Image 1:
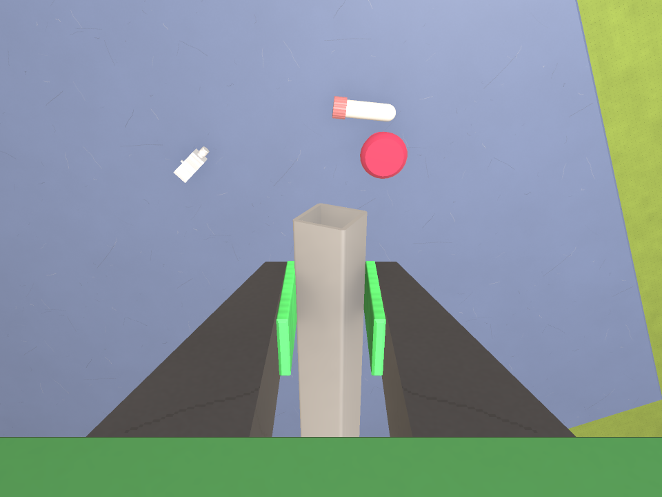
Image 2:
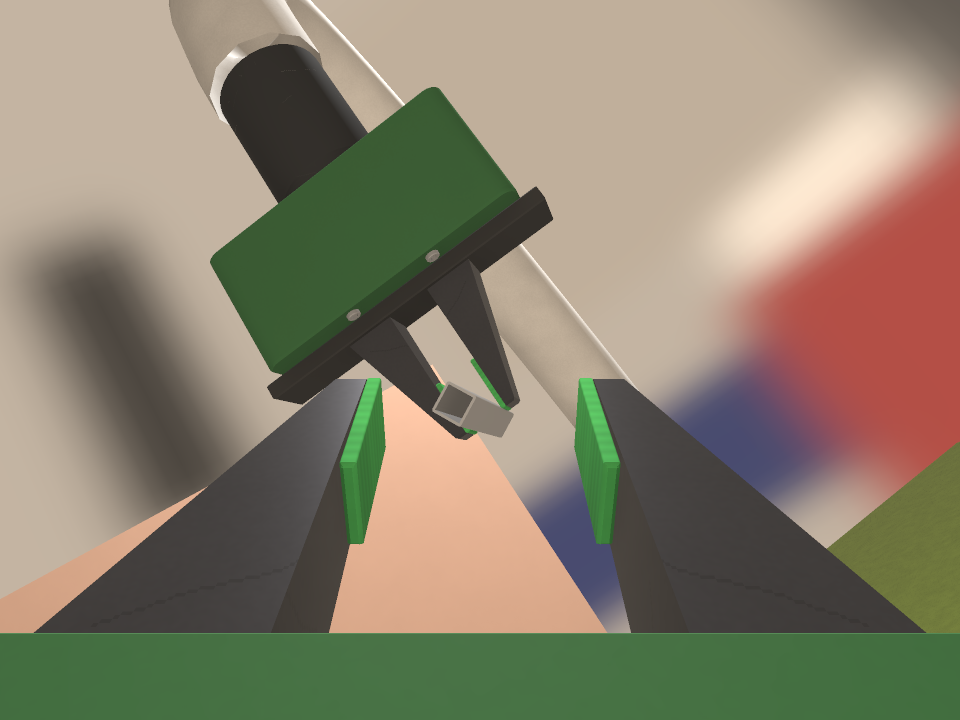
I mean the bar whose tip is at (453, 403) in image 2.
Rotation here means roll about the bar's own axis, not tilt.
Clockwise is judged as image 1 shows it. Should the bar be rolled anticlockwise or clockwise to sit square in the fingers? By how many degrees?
anticlockwise, 27°
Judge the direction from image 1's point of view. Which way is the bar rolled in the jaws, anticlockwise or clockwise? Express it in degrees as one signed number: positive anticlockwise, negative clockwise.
-27
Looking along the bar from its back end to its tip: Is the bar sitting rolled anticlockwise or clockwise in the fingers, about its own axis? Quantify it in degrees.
clockwise, 27°
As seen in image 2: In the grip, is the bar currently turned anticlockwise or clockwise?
anticlockwise
